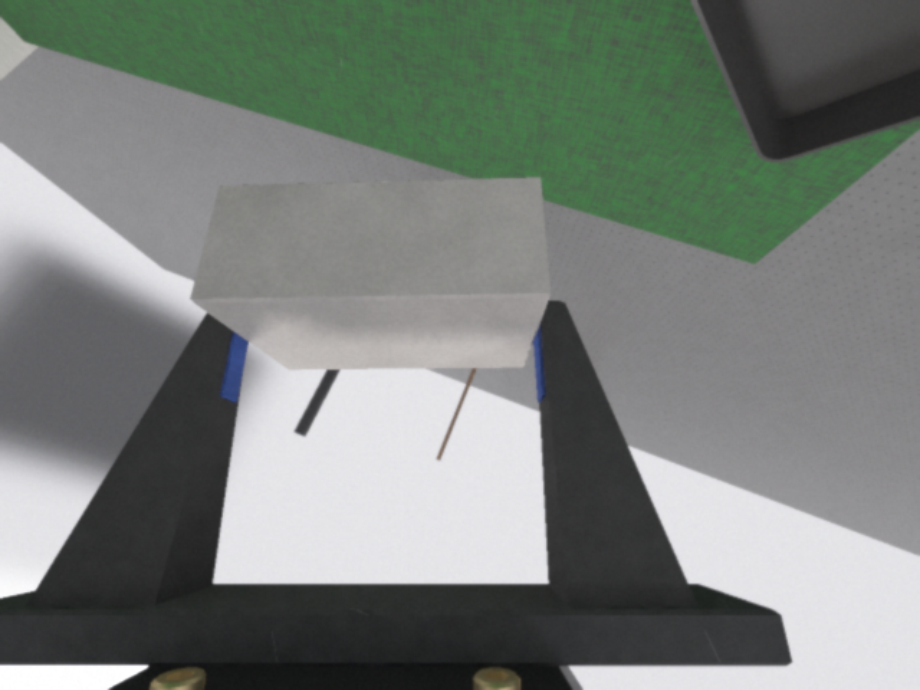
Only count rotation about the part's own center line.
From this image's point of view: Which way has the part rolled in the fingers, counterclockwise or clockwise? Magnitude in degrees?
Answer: 2° counterclockwise
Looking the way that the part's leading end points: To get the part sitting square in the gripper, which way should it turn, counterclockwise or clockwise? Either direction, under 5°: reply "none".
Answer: none
